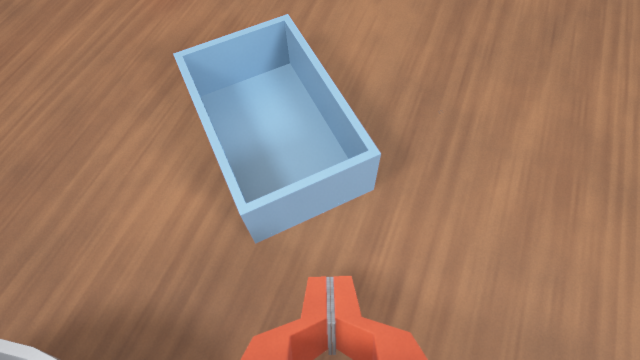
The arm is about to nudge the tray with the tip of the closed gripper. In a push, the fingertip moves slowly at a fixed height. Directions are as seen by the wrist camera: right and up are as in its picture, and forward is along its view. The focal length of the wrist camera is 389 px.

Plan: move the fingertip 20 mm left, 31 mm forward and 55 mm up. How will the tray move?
It slides along with almost no turn.

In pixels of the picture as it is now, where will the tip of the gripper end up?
(287, 161)

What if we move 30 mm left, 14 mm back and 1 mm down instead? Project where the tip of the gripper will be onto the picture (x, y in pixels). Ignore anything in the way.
(250, 305)
